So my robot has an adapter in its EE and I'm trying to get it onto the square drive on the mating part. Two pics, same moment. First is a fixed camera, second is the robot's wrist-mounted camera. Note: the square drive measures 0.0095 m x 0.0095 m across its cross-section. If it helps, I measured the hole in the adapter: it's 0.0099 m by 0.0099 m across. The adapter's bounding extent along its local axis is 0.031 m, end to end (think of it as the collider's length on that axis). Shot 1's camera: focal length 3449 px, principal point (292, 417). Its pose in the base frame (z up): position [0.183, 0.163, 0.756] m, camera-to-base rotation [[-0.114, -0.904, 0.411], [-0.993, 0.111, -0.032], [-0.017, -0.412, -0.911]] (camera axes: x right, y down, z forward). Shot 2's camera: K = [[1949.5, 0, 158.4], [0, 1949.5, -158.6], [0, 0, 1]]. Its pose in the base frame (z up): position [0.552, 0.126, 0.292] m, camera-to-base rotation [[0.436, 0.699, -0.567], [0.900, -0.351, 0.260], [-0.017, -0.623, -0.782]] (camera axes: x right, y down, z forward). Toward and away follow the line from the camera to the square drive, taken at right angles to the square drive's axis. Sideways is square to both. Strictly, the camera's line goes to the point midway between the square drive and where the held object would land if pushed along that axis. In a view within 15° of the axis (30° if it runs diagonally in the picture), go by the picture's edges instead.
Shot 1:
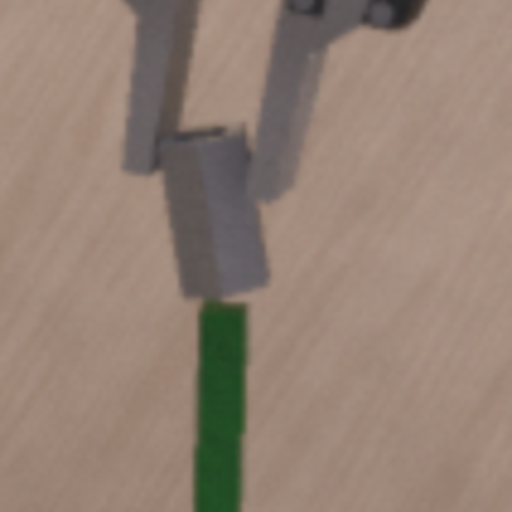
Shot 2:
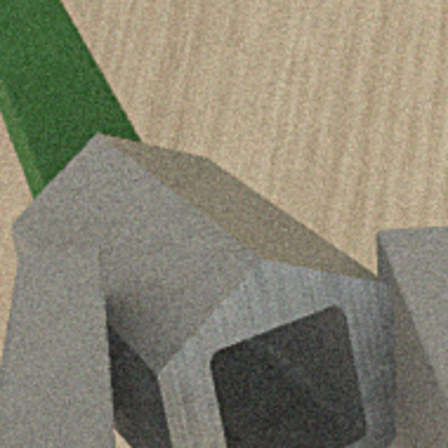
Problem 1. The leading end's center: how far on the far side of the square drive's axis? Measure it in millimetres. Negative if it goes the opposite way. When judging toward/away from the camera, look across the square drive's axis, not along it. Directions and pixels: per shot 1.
-1.9
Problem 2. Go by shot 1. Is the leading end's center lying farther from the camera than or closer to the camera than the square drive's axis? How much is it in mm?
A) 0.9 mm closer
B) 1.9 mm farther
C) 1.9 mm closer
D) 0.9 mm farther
C
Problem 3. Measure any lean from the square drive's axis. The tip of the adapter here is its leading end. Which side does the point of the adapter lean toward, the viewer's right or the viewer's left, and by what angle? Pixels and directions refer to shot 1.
The viewer's right, 11°
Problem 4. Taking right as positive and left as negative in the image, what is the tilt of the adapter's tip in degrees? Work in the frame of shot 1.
11°
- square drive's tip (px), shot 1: (224, 306)
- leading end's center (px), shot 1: (226, 287)
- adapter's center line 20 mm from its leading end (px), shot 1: (209, 187)
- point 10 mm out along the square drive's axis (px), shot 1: (225, 256)
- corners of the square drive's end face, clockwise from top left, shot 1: (202, 300), (249, 302), (246, 313), (198, 311)
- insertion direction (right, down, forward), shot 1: [-0.04, 0.96, 0.26]
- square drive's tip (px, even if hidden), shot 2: (120, 245)
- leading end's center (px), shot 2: (120, 245)
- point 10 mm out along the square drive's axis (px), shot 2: (143, 295)
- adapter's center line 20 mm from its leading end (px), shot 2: (223, 337)
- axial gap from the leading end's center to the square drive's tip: 4.3 mm
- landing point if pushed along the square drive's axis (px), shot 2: (111, 225)
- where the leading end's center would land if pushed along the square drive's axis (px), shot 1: (225, 309)
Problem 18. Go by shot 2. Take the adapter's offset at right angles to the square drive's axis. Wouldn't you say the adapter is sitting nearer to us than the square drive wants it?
Yes
